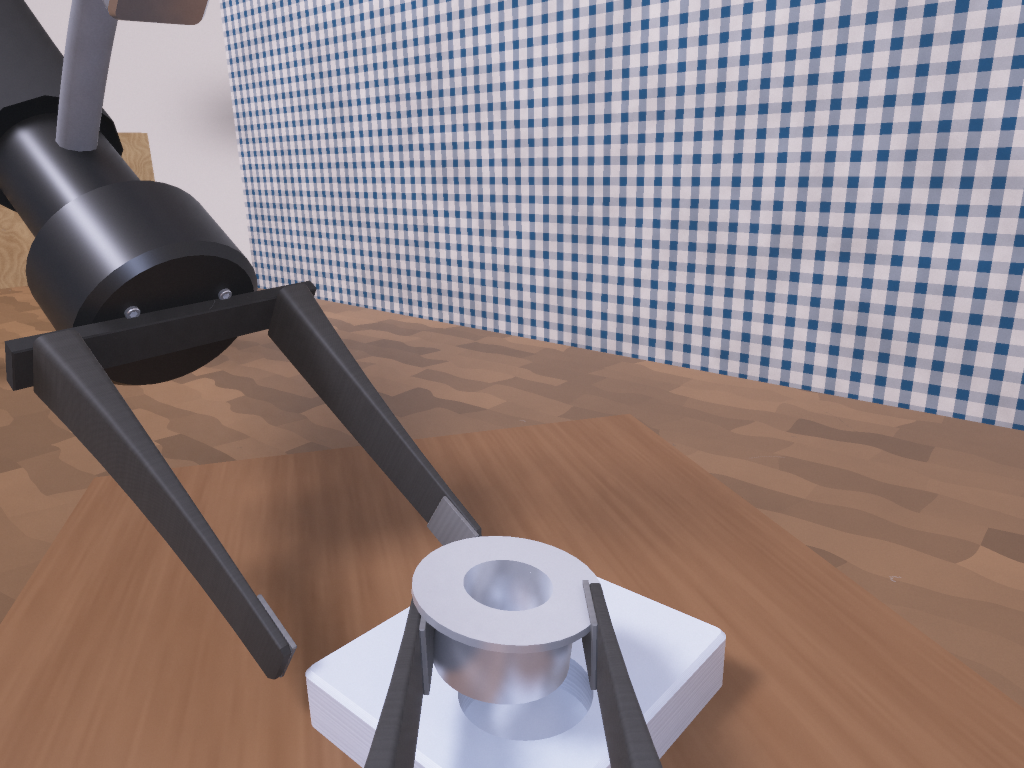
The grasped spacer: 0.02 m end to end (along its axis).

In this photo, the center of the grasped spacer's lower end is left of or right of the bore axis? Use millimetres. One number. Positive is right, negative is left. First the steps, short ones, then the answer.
Leading end at (501, 655), bore at (525, 689)
Gap along the axis ≈ 11.7 mm
Pushed straight in, it lands at (502, 694)
Its miss has a component of 23.3 px left
Scale that way ≈ 3.91 px/mm
Offset = 23.3 / 3.91 = 6.0 mm
Answer: -6.0
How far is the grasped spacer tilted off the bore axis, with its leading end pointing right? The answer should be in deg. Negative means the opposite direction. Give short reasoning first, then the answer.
Leading end at (501, 655)
20 mm back along its center line: (508, 585)
If it were straight, that would be at (499, 585)
The difference has a component of 9.0 px right
At about 4.14 px/mm, that's 9.0 / 4.14 = 2.2 mm
Its upper end leans asin(2.2 / 20) = 6° that way, so its leading end points left
Answer: -6
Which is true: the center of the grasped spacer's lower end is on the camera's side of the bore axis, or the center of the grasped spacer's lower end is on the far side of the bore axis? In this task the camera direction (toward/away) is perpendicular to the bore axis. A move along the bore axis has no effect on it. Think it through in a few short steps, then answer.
Leading end at (501, 655), bore at (525, 689)
Gap along the axis ≈ 11.7 mm
Pushed straight in, it lands at (502, 694)
Its miss has a component of 4.5 px towards the camera
Scale that way ≈ 2.73 px/mm
Offset = 4.5 / 2.73 = 1.6 mm
Answer: Camera's side
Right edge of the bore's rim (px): (592, 687)
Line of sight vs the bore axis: 50°
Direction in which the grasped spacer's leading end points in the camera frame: [-0.09, 0.95, 0.30]
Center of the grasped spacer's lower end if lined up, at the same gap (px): (524, 650)
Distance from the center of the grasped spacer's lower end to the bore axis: 6.2 mm
